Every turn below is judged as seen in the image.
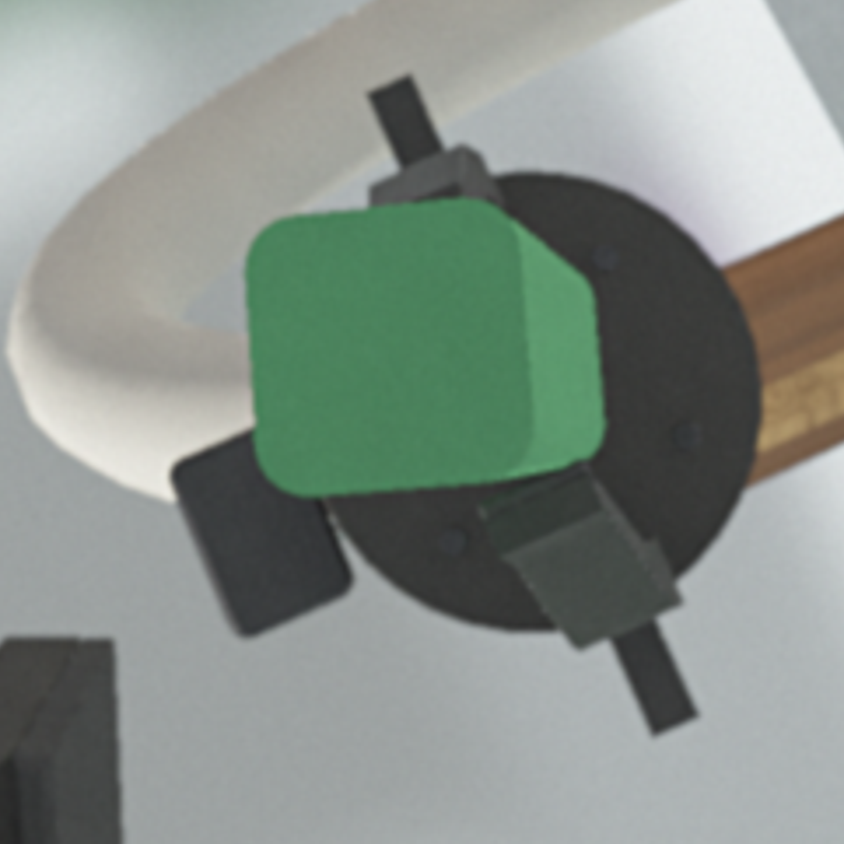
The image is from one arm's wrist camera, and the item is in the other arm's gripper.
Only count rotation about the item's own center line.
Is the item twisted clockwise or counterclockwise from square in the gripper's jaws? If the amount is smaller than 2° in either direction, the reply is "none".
Clockwise
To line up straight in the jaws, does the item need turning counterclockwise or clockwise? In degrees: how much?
Counterclockwise, 20°
